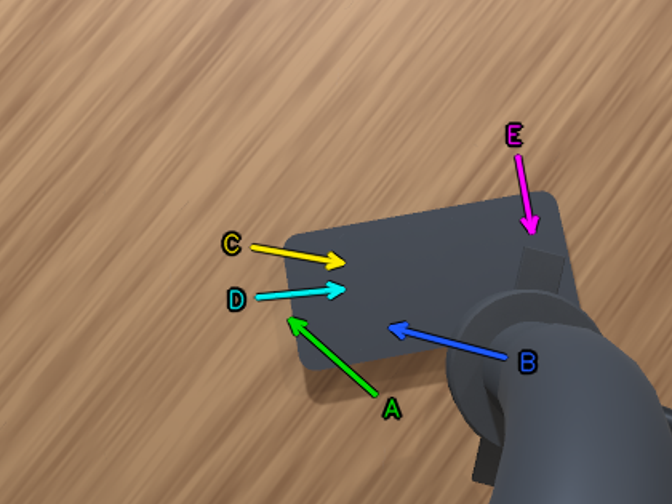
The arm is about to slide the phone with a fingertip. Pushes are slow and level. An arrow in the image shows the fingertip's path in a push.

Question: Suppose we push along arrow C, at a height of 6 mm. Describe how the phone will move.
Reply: It slides along with almost no turn.

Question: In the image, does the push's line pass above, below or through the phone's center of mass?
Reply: Through it

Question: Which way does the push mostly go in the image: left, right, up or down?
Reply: right
